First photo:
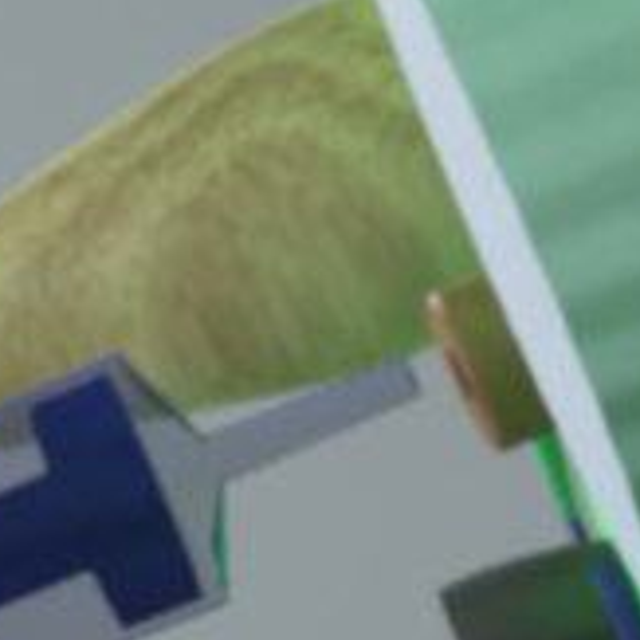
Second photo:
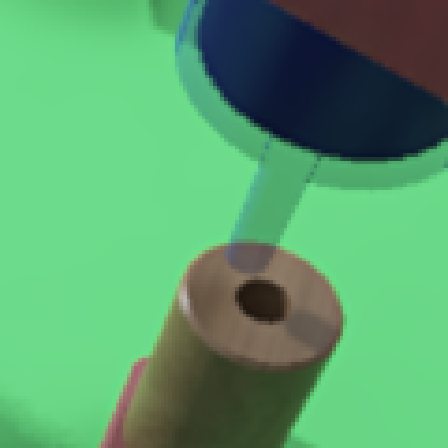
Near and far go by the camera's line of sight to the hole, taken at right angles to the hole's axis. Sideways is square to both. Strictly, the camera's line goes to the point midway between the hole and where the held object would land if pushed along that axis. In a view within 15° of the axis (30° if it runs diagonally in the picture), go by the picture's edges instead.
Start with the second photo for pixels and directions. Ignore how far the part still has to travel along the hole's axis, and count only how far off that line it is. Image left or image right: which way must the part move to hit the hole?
Image right

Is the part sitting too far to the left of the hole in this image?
Yes

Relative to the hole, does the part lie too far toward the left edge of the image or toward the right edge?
It lies too far toward the left edge.

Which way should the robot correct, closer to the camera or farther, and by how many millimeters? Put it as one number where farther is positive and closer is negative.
-0.6 mm
